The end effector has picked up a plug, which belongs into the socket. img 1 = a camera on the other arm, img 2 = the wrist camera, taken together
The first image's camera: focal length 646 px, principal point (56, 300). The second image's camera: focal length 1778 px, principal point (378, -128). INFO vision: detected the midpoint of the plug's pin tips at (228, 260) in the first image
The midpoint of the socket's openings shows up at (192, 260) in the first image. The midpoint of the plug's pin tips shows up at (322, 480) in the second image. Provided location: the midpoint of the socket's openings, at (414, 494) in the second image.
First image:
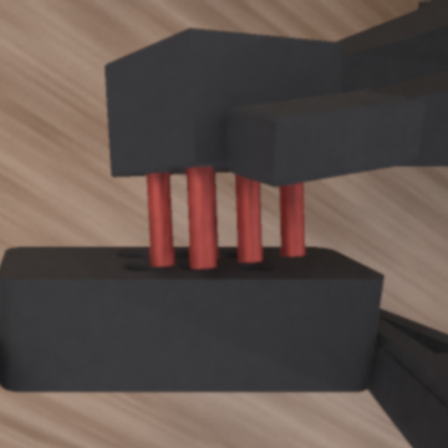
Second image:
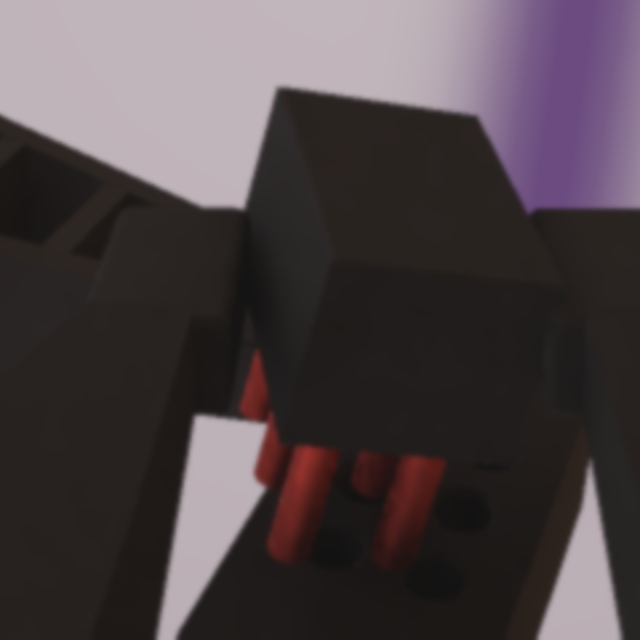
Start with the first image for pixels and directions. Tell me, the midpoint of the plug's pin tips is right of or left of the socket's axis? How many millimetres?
right, 4.9 mm
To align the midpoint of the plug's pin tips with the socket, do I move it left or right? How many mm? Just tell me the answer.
left, 4.9 mm
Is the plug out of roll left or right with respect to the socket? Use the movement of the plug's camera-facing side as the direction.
right
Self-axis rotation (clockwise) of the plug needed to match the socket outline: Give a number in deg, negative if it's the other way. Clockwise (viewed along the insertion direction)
30
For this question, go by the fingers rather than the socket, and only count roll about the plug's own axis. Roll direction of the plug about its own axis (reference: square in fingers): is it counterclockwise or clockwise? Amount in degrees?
counterclockwise, 12 deg
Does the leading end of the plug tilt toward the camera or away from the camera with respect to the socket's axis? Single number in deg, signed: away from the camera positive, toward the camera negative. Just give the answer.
-8
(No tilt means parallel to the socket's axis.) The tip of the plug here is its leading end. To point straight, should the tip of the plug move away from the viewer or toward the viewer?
away
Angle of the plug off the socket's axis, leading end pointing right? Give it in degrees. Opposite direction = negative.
6
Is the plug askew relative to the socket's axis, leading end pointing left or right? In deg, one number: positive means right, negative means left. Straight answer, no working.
6
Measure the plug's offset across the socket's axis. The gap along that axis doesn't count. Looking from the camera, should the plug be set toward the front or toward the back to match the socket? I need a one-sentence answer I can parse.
It should be set toward the back.
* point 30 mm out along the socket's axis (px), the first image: (205, 40)
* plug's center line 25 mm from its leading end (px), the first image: (221, 69)
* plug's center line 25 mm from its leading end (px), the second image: (406, 203)
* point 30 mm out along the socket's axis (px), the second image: (454, 156)
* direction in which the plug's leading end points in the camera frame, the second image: [-0.26, 0.92, 0.30]
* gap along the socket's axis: 1.6 mm
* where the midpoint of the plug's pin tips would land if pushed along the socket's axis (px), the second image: (320, 497)
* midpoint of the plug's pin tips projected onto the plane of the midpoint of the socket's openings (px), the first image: (227, 271)
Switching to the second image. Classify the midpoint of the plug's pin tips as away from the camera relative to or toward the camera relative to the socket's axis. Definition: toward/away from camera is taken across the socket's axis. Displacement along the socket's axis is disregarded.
toward
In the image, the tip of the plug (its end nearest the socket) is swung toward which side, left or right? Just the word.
left
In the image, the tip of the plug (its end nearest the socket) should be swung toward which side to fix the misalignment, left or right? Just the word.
right
